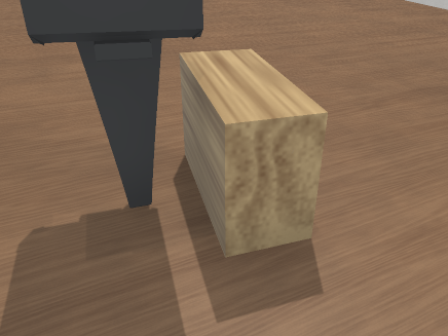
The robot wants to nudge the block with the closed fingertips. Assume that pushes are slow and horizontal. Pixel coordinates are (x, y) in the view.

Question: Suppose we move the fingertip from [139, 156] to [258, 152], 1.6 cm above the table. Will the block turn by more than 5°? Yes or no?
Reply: Yes
